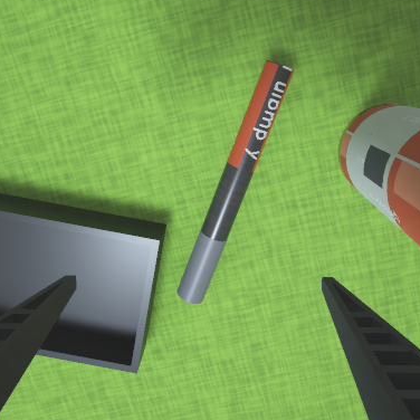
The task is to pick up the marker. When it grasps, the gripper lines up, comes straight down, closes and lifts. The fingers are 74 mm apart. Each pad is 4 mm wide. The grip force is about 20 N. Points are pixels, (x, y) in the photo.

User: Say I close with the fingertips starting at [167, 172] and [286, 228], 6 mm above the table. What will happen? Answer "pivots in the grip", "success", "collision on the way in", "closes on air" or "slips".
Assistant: success
